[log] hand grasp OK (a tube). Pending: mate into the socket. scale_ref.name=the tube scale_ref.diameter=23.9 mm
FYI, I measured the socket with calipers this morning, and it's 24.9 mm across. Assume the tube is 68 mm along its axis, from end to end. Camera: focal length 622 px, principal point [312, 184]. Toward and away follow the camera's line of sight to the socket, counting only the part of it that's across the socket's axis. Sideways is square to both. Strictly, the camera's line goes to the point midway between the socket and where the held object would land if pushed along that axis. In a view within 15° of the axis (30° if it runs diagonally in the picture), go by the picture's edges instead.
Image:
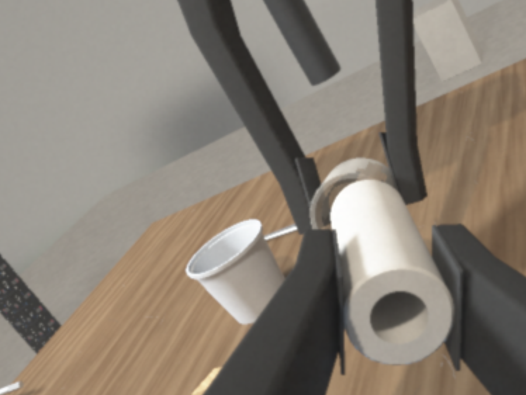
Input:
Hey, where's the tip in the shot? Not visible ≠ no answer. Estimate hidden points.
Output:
[368, 215]
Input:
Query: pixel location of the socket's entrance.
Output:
[353, 216]
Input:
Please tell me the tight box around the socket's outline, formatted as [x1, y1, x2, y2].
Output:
[320, 183, 388, 248]
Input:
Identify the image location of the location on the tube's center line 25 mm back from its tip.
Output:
[377, 244]
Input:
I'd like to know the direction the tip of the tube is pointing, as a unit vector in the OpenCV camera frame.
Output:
[-0.01, -0.27, 0.96]
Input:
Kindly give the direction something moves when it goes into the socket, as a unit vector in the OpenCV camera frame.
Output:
[0.20, -0.26, 0.94]
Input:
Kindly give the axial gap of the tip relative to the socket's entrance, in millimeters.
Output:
25
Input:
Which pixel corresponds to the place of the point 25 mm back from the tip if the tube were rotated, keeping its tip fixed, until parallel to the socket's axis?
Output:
[358, 243]
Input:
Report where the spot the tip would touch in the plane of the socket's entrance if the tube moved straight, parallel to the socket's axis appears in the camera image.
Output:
[376, 194]
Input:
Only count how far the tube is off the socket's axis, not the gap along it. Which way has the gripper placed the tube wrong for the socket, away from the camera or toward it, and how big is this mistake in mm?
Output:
Toward the camera, 11 mm.
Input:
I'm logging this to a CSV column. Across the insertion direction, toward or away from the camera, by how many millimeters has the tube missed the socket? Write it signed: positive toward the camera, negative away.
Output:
11
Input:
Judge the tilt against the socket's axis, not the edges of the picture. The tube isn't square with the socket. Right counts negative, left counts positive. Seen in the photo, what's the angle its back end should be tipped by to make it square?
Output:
12°
